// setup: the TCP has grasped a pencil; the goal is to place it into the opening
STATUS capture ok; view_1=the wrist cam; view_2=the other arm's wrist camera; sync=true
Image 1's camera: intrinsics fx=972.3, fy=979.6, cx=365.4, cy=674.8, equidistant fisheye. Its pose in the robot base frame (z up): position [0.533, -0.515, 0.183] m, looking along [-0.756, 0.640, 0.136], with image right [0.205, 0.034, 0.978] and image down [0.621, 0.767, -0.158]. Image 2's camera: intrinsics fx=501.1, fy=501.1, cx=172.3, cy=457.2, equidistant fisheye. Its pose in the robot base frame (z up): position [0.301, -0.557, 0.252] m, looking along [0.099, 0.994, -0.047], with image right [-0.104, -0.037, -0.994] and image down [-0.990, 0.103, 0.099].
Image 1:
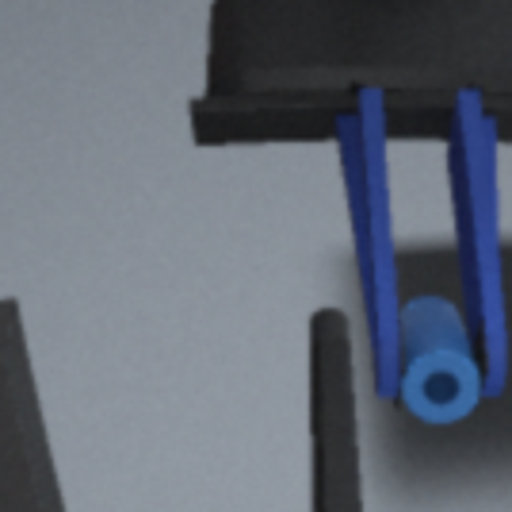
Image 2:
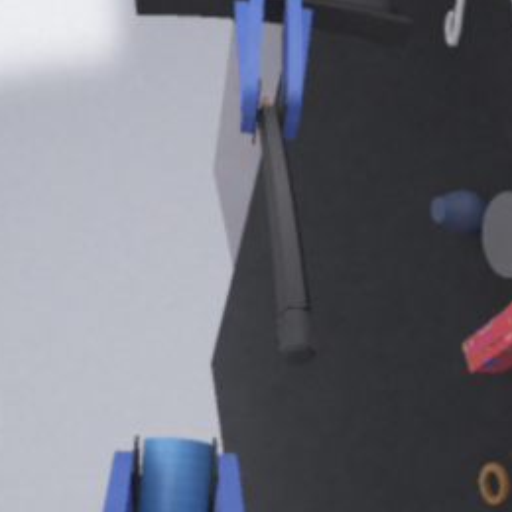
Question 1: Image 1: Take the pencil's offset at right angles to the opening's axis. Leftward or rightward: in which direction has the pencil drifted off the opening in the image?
Leftward

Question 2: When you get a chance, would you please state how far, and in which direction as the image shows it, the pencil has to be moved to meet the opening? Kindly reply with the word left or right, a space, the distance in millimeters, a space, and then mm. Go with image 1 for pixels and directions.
right 24.4 mm

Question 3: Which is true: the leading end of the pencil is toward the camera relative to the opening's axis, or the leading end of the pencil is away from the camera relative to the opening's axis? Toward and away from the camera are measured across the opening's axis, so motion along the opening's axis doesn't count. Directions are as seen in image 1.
toward

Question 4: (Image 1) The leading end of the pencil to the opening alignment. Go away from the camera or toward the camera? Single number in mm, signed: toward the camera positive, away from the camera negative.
-25.9

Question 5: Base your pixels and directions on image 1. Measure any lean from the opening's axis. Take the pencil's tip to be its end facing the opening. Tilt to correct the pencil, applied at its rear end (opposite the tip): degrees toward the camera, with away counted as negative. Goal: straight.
16°
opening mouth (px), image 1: [441, 388]
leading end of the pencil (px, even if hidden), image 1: [329, 321]
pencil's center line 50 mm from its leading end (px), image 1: [335, 475]
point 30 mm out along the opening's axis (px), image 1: [451, 438]
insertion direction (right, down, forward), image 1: [-0.01, -0.62, 0.79]
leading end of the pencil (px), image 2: [298, 357]
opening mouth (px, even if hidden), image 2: [178, 442]
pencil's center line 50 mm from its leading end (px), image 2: [283, 216]
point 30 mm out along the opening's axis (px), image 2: [188, 338]
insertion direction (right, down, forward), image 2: [-0.10, 0.99, -0.08]
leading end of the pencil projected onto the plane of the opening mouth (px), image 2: [294, 441]
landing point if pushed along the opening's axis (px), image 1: [331, 295]

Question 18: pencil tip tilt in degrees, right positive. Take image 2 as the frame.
4

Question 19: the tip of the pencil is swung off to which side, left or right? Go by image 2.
right

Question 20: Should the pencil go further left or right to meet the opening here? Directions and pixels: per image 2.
left

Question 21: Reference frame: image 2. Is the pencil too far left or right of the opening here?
right
